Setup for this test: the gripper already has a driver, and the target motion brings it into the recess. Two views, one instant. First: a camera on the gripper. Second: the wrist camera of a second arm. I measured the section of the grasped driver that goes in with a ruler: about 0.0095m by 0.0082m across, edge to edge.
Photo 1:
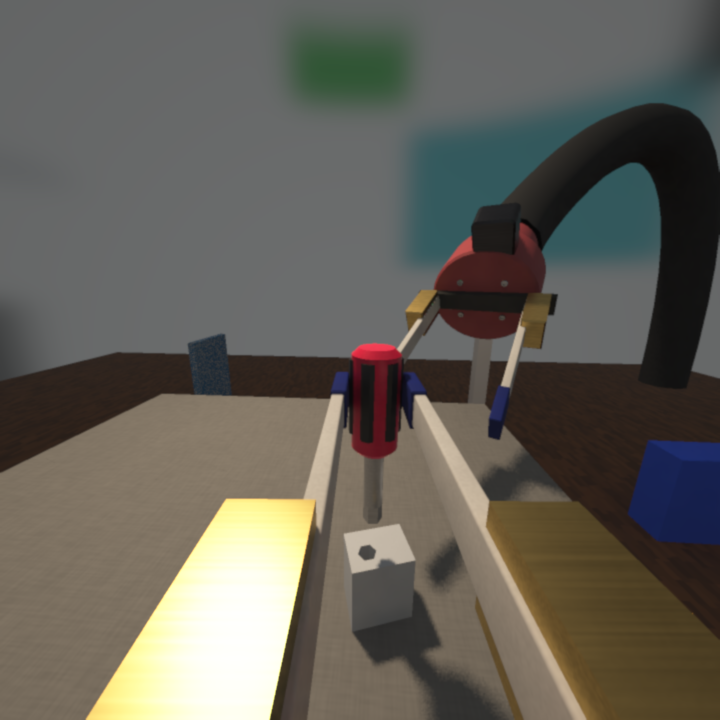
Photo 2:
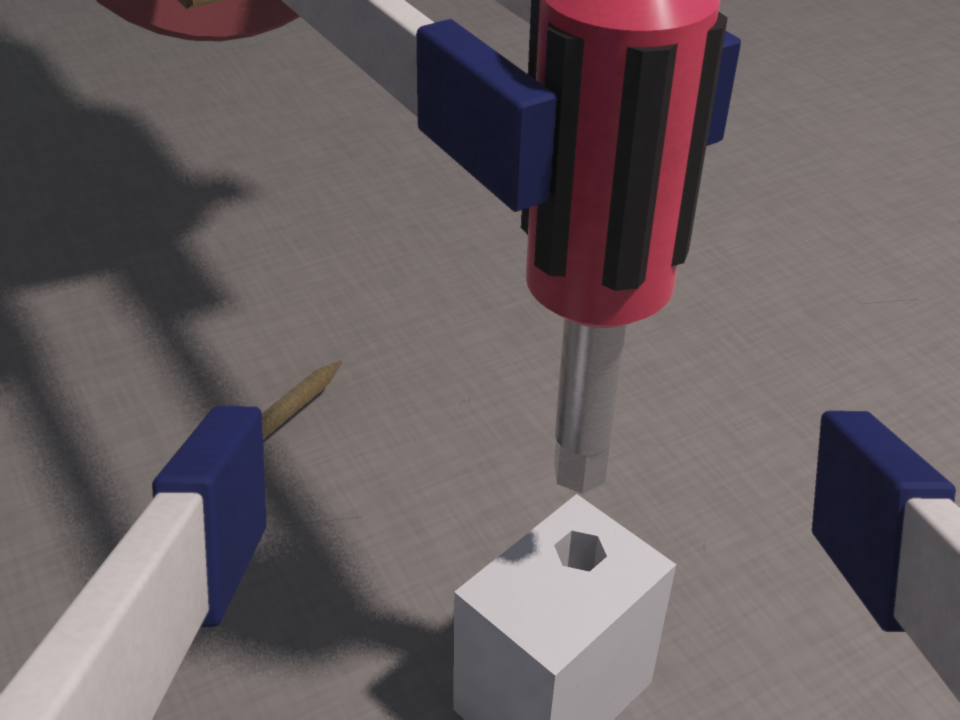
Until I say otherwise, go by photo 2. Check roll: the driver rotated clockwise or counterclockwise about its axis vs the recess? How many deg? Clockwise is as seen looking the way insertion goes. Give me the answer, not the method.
clockwise, 13 deg
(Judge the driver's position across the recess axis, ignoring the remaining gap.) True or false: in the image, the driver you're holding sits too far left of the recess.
True
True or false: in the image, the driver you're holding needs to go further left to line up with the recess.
False
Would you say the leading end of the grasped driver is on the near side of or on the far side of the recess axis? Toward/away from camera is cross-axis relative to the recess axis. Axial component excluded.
near side
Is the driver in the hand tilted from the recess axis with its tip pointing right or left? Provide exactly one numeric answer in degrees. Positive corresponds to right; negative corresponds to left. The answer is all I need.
0
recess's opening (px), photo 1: (367,552)
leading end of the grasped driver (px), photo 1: (372,518)
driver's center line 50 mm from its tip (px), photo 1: (374,429)
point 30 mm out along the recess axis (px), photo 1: (368,504)
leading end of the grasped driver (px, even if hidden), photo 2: (579,475)
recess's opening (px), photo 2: (580,550)
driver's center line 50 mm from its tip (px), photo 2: (604,235)
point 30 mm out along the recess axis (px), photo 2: (594,436)
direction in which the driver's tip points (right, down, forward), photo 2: [-0.01, 0.75, 0.66]
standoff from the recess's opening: 22 mm
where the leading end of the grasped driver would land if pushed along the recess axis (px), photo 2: (570,555)
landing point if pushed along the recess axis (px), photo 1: (371,552)
